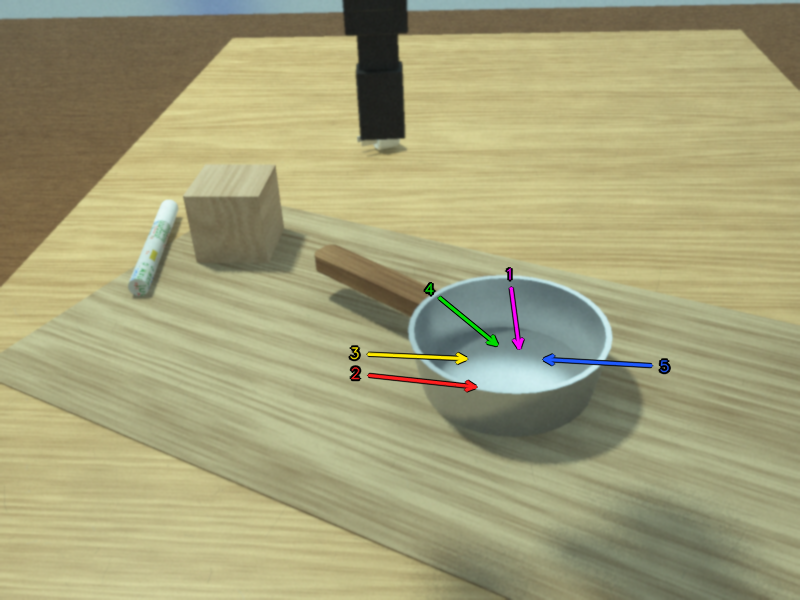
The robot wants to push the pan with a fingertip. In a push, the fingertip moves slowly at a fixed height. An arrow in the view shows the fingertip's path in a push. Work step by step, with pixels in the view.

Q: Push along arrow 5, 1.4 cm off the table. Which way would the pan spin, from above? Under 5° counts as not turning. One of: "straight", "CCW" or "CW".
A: Center of mass: (495, 355)
Path: (650, 365) to (544, 359)
The line of the push goes through the center of mass.
That leaves almost no lever to turn it.
Answer: straight
